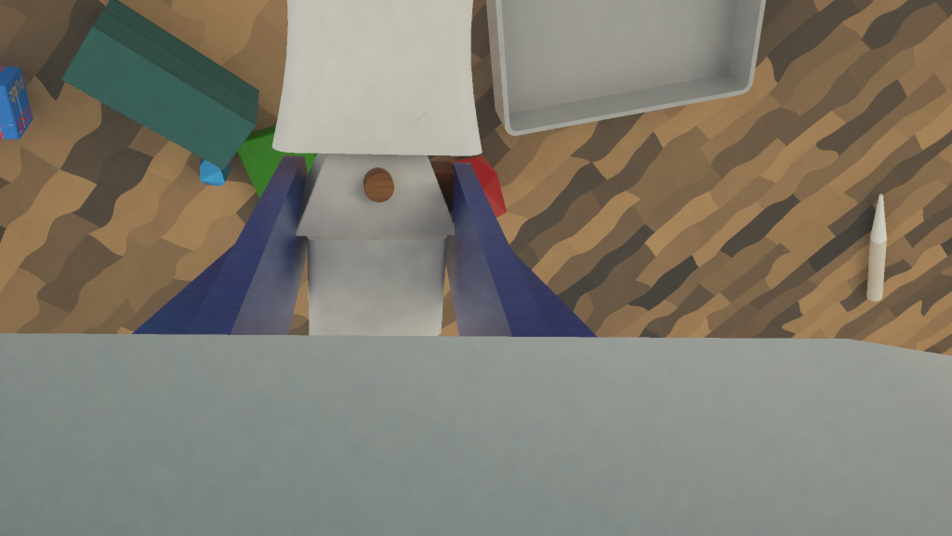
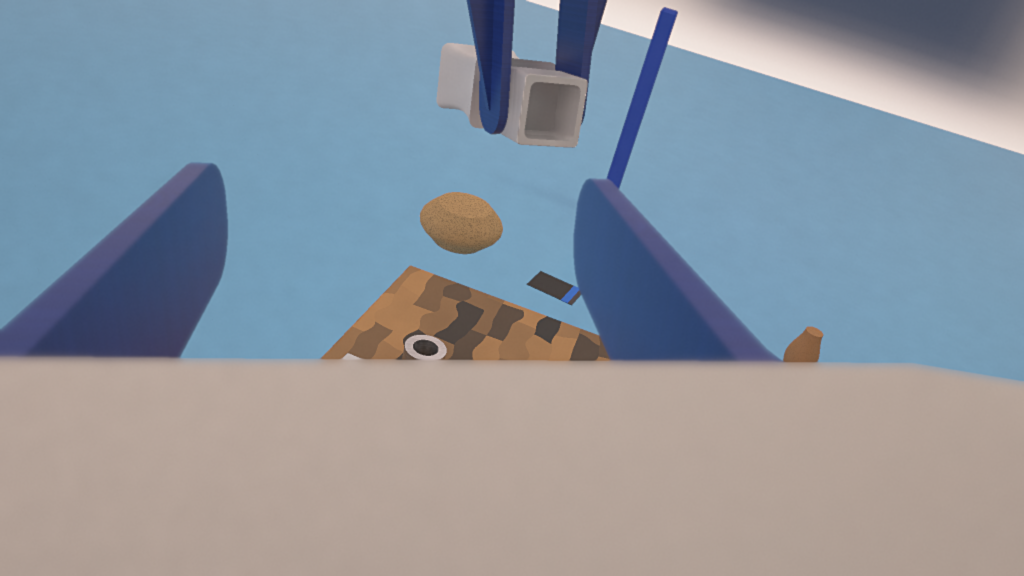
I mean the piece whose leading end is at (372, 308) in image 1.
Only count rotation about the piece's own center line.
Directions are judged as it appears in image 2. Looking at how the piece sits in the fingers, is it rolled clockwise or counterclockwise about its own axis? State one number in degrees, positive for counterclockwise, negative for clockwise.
-5
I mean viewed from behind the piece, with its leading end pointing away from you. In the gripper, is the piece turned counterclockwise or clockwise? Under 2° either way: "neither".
counterclockwise
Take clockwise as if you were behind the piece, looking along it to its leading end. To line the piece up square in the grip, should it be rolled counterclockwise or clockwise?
clockwise
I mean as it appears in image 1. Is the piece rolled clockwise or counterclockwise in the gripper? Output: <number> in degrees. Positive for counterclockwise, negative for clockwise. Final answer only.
5
